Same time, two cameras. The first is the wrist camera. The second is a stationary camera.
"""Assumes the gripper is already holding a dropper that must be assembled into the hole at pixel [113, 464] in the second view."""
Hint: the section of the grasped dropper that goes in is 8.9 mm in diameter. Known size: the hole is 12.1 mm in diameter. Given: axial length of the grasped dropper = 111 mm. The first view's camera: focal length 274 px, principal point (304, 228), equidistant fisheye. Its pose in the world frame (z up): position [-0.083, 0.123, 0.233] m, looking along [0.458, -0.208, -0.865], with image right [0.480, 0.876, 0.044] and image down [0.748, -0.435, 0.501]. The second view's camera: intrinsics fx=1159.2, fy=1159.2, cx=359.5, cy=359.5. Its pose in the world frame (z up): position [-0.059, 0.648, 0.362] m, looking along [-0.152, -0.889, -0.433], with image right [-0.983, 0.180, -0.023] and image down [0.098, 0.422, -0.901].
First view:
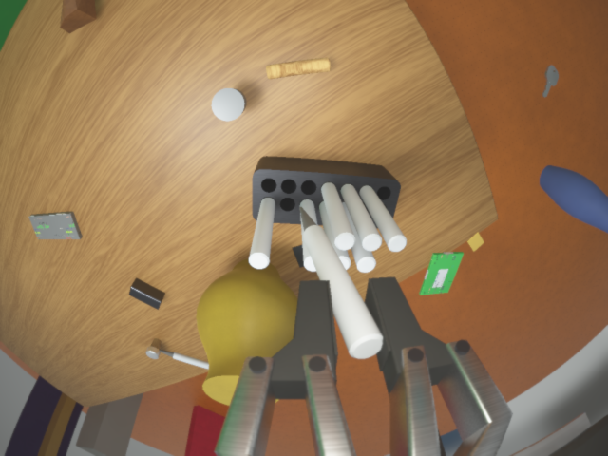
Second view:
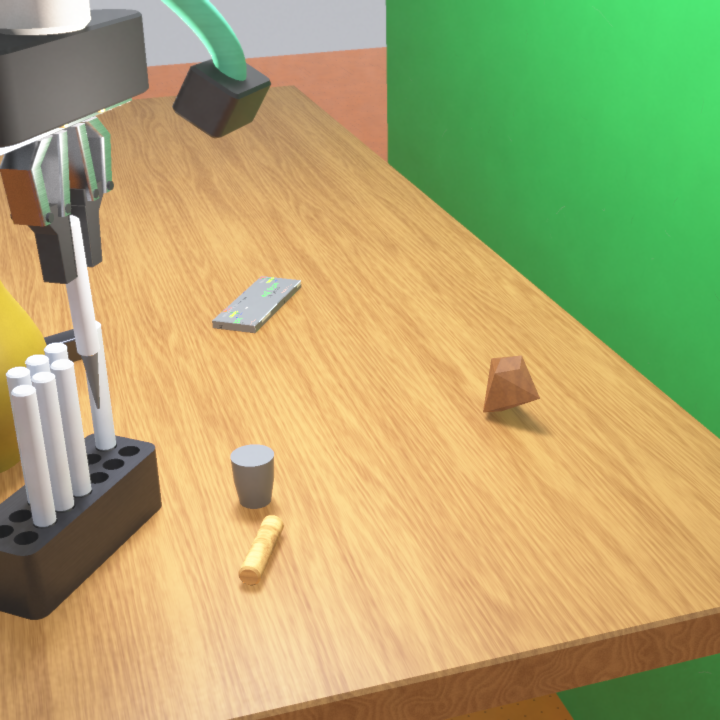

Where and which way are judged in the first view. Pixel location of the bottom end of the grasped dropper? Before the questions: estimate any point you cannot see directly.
(300, 208)
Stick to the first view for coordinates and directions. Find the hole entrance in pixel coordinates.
(288, 186)
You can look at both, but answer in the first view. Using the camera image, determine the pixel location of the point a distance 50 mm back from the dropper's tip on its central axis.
(319, 247)
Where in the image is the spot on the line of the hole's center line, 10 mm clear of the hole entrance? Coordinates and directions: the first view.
(288, 191)
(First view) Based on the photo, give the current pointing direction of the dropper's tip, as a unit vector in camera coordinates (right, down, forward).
[-0.19, -0.43, 0.88]
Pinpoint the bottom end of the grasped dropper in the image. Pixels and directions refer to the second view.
(98, 408)
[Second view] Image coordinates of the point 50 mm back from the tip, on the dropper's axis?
(85, 328)
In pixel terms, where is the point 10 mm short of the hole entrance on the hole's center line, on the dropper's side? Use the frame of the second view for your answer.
(111, 448)
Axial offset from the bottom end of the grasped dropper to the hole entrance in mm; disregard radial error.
39 mm
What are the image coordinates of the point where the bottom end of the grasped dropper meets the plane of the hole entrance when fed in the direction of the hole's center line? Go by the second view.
(107, 471)
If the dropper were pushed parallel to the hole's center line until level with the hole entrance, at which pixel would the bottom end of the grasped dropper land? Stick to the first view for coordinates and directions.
(299, 185)
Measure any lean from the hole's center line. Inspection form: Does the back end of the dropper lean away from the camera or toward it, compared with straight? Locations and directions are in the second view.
The back end leans 9° toward the camera.
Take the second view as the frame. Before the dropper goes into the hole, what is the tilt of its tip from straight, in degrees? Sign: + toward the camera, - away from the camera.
-9°
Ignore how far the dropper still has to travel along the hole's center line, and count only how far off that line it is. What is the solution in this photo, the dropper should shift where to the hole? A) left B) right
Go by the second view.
B
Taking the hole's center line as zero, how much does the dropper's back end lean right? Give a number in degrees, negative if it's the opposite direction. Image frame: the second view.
-1
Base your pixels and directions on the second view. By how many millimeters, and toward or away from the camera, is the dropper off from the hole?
7 mm toward the camera.
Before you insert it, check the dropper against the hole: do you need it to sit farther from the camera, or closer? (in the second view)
Farther
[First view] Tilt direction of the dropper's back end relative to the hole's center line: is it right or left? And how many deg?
Right, 8°
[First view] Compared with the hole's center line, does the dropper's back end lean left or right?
Right
